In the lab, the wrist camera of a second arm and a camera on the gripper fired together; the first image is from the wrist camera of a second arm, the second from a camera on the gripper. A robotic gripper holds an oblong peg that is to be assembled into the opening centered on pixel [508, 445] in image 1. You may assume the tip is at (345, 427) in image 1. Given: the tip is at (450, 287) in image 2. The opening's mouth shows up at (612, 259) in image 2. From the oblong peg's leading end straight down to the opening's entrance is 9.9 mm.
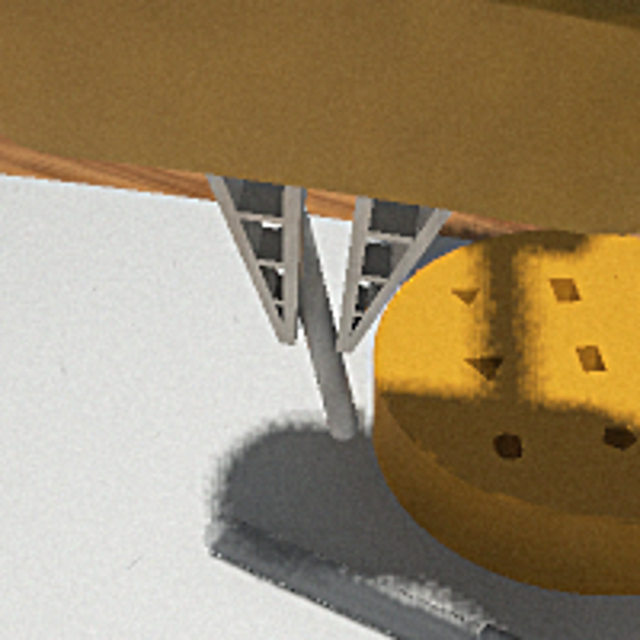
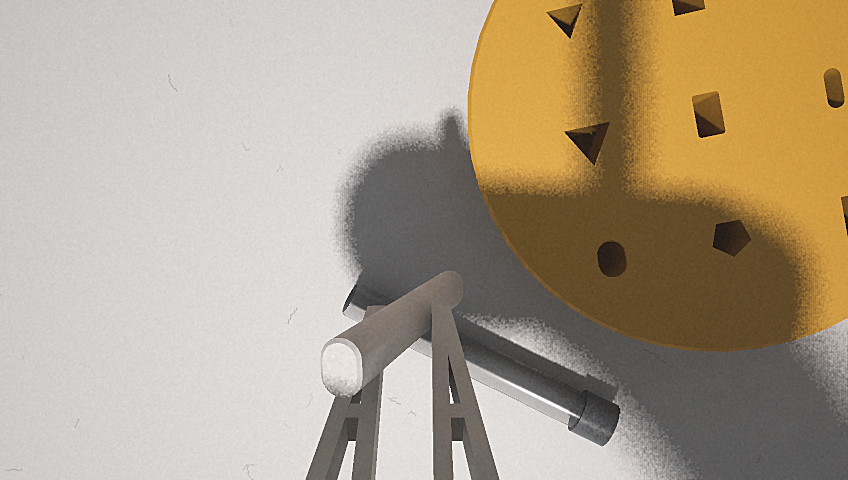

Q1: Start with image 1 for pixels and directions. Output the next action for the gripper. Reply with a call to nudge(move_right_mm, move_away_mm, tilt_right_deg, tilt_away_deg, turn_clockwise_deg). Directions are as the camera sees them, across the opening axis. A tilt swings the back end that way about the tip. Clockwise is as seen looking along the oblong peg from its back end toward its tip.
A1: nudge(43.8, 6.7, 10, 2, -11)
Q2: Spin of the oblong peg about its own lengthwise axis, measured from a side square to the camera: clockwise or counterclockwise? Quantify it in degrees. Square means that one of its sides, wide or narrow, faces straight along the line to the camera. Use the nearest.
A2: Unclear from this view: somewhere between 37 deg clockwise and 6 deg clockwise. A closer look or another angle would help.
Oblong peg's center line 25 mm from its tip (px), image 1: (327, 358)
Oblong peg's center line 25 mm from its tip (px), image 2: (423, 307)
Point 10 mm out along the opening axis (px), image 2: (619, 263)
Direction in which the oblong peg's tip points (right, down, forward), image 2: [0.29, -0.10, 0.95]
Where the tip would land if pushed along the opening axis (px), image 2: (453, 282)
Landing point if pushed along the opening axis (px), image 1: (345, 454)
